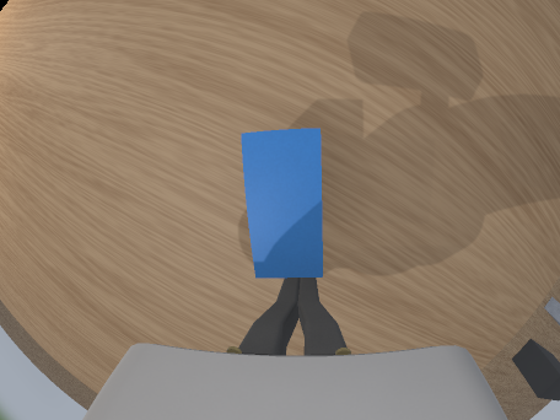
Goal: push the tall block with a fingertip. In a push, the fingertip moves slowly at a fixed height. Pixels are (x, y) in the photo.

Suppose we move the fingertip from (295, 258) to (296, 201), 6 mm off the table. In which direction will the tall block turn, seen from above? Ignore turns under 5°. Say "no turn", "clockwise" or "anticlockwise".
no turn
